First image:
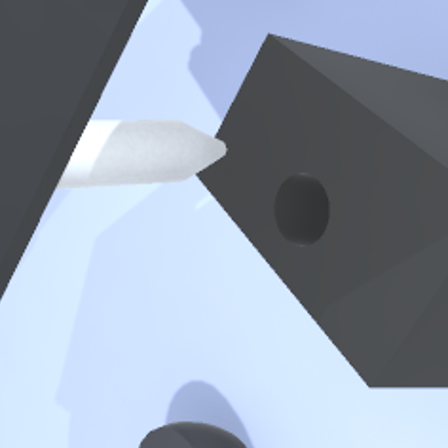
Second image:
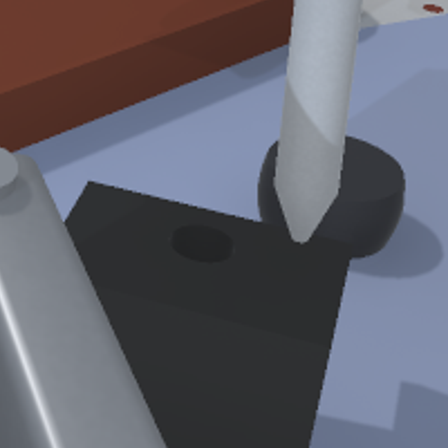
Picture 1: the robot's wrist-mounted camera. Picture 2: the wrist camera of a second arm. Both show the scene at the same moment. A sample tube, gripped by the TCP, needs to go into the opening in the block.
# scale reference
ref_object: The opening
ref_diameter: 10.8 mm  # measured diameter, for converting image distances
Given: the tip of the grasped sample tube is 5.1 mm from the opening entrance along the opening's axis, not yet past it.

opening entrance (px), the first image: (300, 209)
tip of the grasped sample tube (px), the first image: (221, 148)
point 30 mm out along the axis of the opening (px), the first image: (135, 186)
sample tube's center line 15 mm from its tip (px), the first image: (145, 151)
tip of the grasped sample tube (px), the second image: (299, 239)
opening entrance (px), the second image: (202, 243)
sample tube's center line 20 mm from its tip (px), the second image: (313, 121)
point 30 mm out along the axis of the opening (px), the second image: (227, 81)
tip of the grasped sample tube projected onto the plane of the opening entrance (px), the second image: (294, 265)
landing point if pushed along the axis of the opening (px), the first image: (245, 152)
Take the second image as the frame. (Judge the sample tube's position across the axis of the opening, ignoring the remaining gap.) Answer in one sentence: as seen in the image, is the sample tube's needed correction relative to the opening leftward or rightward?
Its needed correction is leftward.
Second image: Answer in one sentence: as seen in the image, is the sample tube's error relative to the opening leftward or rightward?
Its error is rightward.
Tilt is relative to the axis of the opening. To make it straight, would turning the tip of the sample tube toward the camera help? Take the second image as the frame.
No
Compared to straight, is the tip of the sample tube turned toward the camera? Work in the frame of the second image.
Yes
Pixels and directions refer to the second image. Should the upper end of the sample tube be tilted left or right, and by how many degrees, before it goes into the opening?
Right, 4 degrees
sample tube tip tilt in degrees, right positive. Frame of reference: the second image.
4
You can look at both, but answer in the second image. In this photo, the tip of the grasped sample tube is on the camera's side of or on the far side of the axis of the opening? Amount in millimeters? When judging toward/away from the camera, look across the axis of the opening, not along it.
1.0 mm to the camera's side
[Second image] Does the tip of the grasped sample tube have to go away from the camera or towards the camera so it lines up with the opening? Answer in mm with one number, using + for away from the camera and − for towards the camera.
1.0
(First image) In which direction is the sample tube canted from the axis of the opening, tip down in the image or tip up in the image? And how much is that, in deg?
9° up
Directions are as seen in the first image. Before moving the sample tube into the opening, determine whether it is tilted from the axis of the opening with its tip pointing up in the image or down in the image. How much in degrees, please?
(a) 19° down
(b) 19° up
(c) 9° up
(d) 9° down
c
